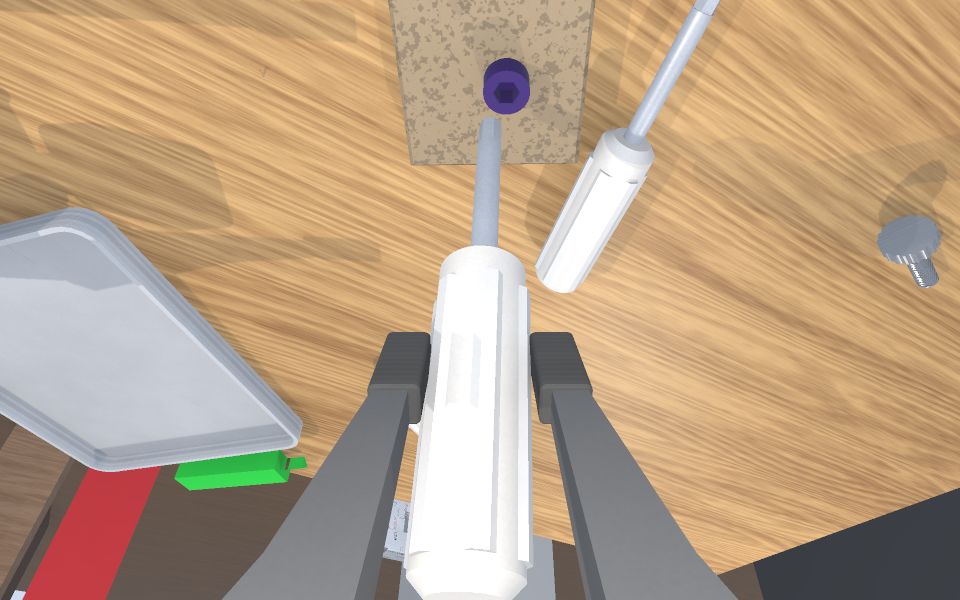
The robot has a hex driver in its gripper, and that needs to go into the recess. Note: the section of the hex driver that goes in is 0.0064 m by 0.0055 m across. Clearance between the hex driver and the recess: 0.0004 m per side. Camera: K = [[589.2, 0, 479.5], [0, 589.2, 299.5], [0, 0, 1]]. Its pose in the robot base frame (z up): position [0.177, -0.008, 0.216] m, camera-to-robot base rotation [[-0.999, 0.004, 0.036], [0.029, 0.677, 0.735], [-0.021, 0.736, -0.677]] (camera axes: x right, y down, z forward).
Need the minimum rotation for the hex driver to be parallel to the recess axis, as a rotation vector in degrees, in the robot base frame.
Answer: [4, -1, 0]

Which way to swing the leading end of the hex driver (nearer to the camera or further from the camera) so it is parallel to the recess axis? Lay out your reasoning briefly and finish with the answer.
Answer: If it were straight, the hex driver would be seen about 31° from end-on
It's seen about 35° from end-on
Its back end leans 35 - 31 = 4° further from the camera, so its leading end points nearer to the camera
Answer: Further

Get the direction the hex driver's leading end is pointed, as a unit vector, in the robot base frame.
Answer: [-0.02, -0.08, -1.00]

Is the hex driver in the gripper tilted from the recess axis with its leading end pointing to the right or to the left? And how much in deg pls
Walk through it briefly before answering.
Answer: Leading end at (490, 124)
50 mm back along its center line: (483, 255)
If it were straight, that would be at (488, 243)
The difference has a component of 5.2 px to the left
At about 4.39 px/mm, that's 5.2 / 4.39 = 1.2 mm
Its back end leans asin(1.2 / 50) = 1° that way, so its leading end points to the right
Answer: 1 deg right

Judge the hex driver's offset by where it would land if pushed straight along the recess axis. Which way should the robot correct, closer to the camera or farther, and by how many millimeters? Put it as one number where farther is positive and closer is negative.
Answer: -4.4 mm

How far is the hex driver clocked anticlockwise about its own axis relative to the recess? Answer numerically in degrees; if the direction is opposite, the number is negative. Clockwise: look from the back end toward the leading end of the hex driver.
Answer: 9

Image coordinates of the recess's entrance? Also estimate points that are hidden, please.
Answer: (506, 93)

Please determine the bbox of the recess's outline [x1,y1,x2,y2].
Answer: [494, 82, 518, 103]

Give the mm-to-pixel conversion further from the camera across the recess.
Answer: 3.2

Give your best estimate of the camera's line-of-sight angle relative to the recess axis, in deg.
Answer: 28

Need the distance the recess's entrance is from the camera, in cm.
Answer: 18.0 cm

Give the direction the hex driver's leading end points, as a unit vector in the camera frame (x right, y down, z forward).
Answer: [0.04, -0.78, 0.62]

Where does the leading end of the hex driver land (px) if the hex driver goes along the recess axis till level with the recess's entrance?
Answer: (490, 107)
